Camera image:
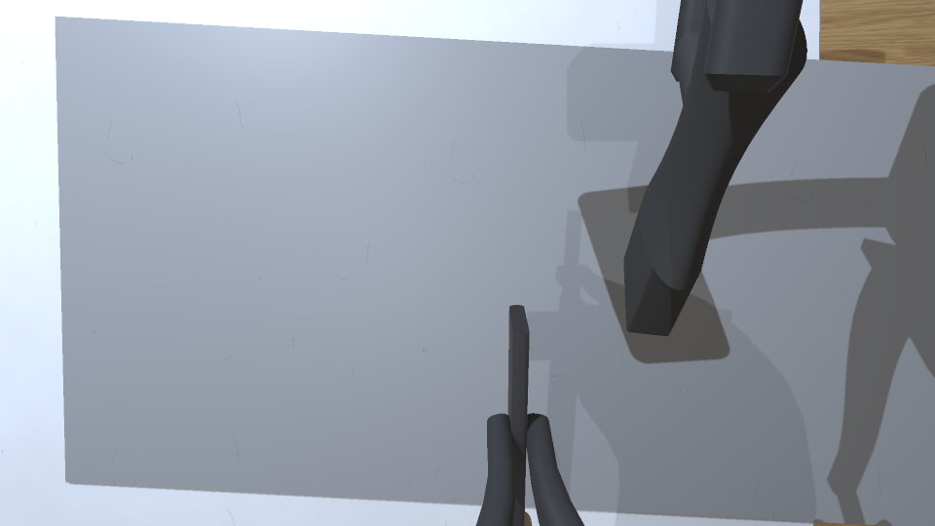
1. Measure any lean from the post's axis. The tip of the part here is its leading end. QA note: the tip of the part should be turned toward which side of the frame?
Right
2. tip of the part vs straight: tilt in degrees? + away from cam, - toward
+31°
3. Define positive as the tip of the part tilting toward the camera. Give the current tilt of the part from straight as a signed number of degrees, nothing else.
-31
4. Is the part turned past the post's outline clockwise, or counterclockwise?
clockwise
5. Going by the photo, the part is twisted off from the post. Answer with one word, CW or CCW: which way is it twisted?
CW
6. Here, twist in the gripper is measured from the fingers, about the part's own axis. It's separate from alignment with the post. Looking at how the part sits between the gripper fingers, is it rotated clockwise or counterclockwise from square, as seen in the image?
Counterclockwise
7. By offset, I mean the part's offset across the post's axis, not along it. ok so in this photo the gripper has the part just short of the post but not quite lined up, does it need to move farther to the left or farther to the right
farther to the left
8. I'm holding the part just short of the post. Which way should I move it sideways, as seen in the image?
Left.
